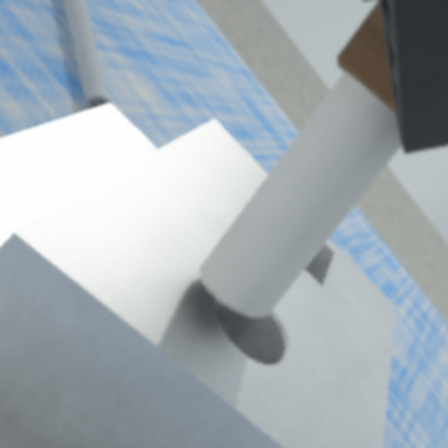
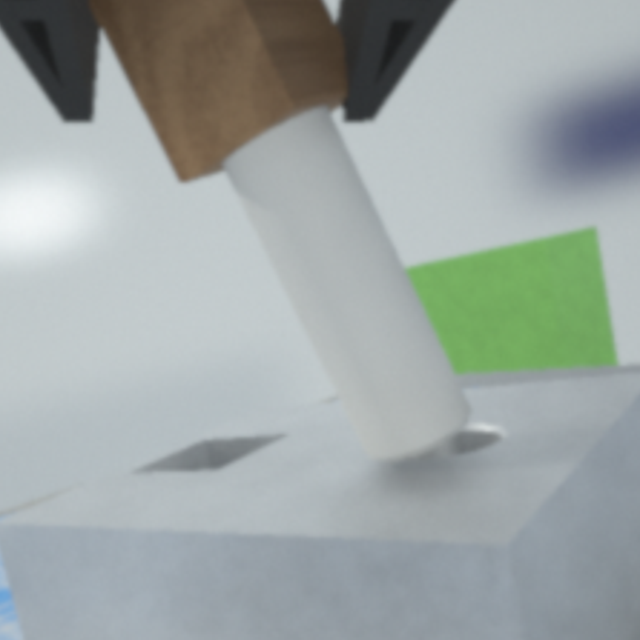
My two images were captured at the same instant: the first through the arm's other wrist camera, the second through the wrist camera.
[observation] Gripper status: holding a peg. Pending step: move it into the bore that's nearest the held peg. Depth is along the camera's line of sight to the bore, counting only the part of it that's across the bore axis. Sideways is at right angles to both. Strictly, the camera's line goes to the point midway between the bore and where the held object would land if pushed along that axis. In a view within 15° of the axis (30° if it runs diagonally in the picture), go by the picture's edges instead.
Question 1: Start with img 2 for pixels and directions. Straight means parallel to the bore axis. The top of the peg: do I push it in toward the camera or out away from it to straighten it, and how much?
Out away from the camera, 4.2 degrees
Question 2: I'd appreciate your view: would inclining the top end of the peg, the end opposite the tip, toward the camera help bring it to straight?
No
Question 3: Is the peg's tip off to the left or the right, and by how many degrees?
The right, 14.1°
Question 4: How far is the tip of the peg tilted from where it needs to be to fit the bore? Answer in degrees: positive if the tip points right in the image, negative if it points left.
+14.1°
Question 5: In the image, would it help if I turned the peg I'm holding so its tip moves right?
No
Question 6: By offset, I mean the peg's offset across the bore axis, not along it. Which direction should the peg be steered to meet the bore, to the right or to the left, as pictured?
It should be steered to the right.
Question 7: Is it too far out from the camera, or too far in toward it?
Too far in toward the camera, 7 mm.
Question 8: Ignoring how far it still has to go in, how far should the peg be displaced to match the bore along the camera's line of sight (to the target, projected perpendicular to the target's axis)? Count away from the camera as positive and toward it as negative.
+7 mm
